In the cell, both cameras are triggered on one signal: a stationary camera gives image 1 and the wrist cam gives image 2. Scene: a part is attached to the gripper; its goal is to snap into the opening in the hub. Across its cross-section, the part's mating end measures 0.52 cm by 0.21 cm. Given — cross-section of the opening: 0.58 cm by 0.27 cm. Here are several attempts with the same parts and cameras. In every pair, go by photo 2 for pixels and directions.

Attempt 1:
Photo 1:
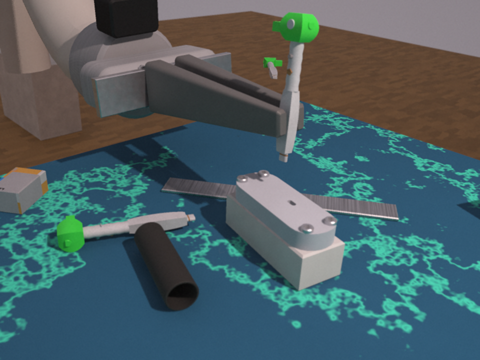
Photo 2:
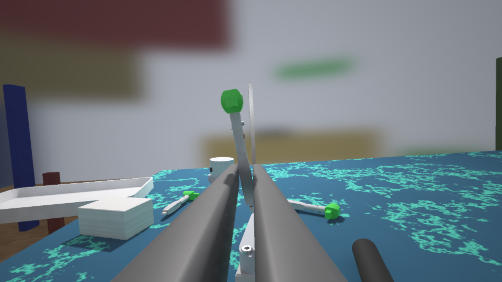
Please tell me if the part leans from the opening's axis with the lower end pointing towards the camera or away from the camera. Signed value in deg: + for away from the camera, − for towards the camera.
4.0
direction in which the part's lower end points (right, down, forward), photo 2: [0.17, 0.98, 0.12]

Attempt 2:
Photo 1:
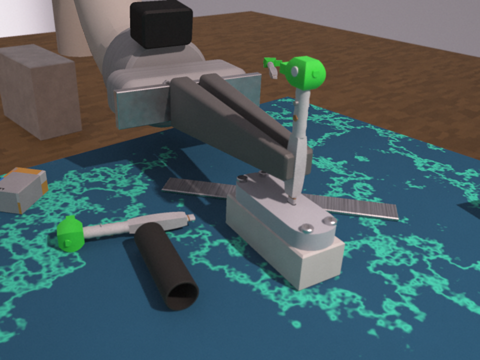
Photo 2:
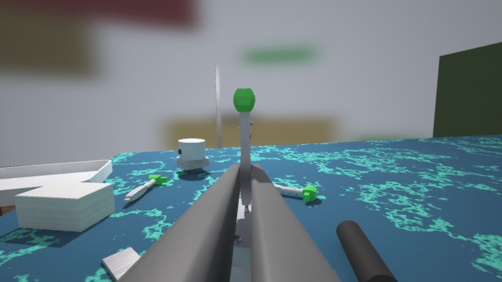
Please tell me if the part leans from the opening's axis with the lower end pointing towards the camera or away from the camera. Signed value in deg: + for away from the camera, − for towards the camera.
0.0
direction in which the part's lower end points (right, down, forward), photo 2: [0.02, 0.99, 0.13]

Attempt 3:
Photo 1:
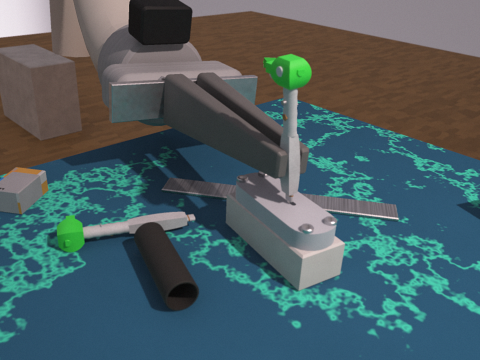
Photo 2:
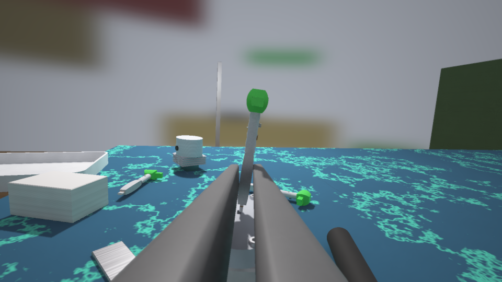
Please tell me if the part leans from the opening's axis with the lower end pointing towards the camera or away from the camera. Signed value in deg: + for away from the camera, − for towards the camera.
0.2
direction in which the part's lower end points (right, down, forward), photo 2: [-0.14, 0.98, 0.13]

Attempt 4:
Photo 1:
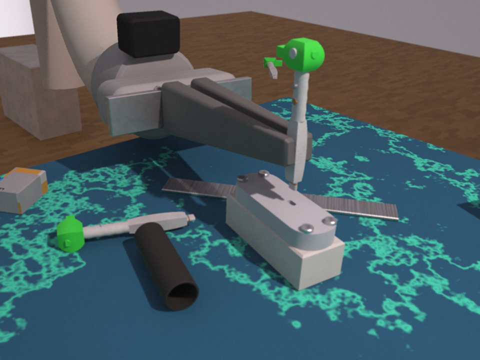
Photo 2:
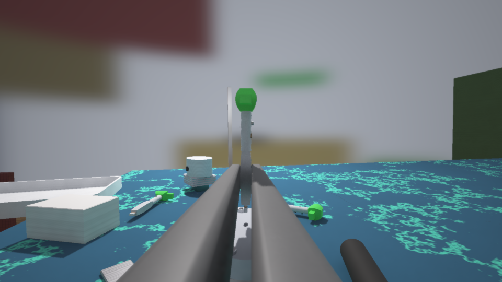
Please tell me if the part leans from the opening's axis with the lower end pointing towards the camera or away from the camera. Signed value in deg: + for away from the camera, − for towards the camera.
0.9
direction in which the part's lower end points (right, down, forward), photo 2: [0.00, 1.00, 0.05]

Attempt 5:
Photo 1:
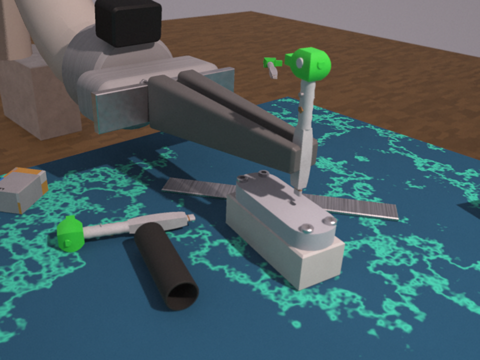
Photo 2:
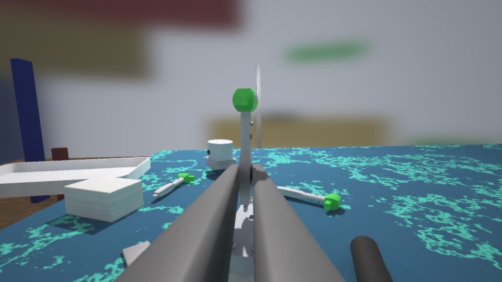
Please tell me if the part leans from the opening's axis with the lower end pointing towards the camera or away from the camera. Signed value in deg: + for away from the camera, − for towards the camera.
-0.1
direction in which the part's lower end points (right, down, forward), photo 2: [0.00, 0.99, 0.13]

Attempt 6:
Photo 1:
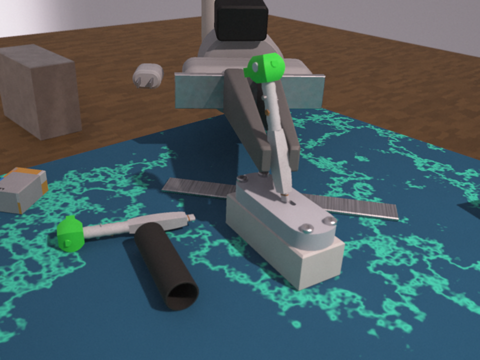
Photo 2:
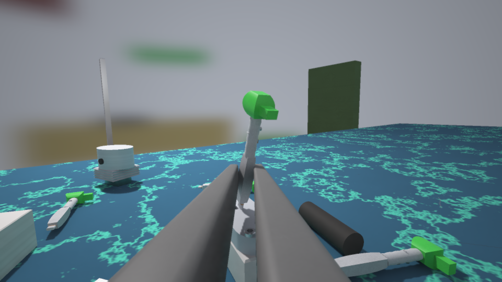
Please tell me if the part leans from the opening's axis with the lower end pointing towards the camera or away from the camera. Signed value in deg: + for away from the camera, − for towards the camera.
15.3
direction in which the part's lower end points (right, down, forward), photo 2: [-0.15, 0.92, 0.37]
